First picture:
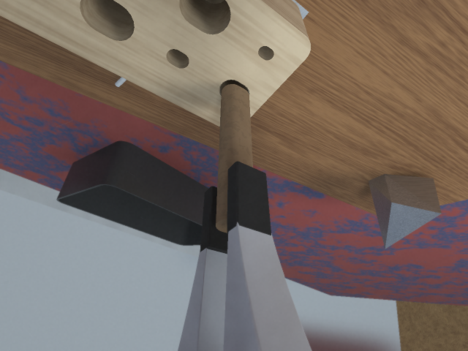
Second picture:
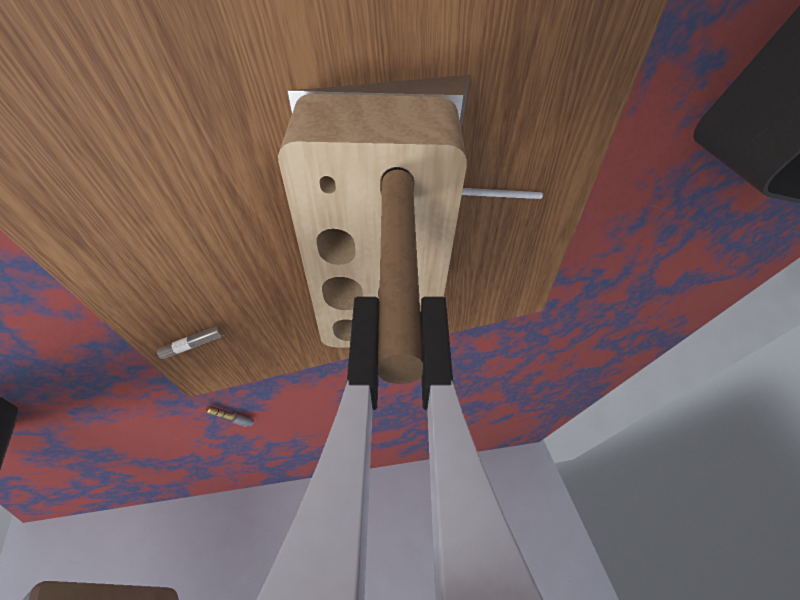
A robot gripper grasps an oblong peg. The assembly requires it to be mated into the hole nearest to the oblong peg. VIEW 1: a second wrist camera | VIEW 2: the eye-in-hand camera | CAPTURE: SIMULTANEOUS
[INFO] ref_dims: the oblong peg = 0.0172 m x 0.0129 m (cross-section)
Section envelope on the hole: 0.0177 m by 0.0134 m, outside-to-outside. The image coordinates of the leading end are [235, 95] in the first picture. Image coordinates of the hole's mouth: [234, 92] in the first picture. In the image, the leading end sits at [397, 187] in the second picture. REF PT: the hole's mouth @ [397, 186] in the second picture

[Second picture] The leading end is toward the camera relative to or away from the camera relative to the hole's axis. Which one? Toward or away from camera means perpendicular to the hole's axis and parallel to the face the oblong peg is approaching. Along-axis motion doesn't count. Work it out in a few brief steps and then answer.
The second picture: leading end at [397, 187], hole at [397, 186]
The first picture: leading end at [235, 95], hole at [234, 92]
Let g be the gap along the axis, d the offset away from the second picture's camera, and s the offset to the right in the second picture
s ≈ 0.2 mm
In the second picture it looks 0.5 mm out along the axis: 0.59 g + 0.81 d = 0.5
In the first picture it looks 1.7 mm out along the axis: 0.58 g - 0.45 d + 0.67 s = 1.7
Solving: g = 2.0 mm, d = -0.9 mm
Final answer: Toward
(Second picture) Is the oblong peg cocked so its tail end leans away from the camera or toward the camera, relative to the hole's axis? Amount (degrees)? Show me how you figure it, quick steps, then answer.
Leading end at [397, 187]
50 mm back along its center line: [398, 275]
If it were straight, that would be at [396, 276]
The difference has a component of 1.0 px toward the camera
At about 1.94 px/mm, that's 1.0 / 1.94 = 0.5 mm
Its tail end leans asin(0.5 / 50) = 1° that way, so its leading end points away from the camera
Final answer: Toward, 1 deg
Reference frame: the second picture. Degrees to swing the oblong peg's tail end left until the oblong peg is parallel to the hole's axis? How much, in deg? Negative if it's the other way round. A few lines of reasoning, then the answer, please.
Leading end at [397, 187]
50 mm back along its center line: [398, 275]
If it were straight, that would be at [396, 276]
The difference has a component of 2.0 px right
At about 2.91 px/mm, that's 2.0 / 2.91 = 0.7 mm
Its tail end leans asin(0.7 / 50) = 1° that way, so its leading end points left
Final answer: 1
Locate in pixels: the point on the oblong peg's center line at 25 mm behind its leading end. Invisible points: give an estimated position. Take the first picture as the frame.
[235, 124]
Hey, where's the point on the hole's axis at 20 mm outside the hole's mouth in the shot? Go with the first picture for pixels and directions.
[234, 114]
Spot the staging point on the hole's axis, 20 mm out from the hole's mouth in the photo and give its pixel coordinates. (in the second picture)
[396, 217]
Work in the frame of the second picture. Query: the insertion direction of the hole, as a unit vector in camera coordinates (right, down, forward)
[0.00, -0.79, 0.62]
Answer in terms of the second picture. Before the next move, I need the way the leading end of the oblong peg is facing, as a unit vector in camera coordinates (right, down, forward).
[-0.01, -0.78, 0.63]
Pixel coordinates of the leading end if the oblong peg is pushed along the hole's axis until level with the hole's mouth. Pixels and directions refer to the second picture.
[397, 184]
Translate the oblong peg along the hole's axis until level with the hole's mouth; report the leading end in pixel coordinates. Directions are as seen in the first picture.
[235, 93]
